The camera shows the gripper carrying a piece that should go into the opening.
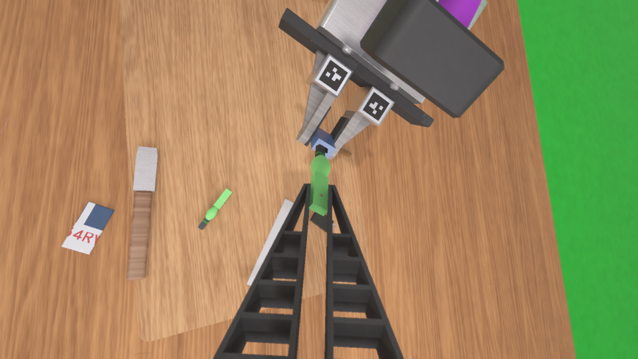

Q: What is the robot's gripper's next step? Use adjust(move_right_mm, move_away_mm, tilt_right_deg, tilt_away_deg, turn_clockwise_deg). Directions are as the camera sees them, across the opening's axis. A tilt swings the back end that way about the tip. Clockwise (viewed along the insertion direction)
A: adjust(0.9, 5.2, 8, -7, 1)
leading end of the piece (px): (321,146)
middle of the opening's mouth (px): (323,148)
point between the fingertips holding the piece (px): (319,191)
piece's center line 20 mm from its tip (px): (320,168)
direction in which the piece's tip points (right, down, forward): [0.03, -0.60, 0.80]
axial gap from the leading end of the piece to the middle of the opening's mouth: 9 mm
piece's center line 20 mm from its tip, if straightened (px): (325,162)
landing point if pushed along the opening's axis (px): (320,140)
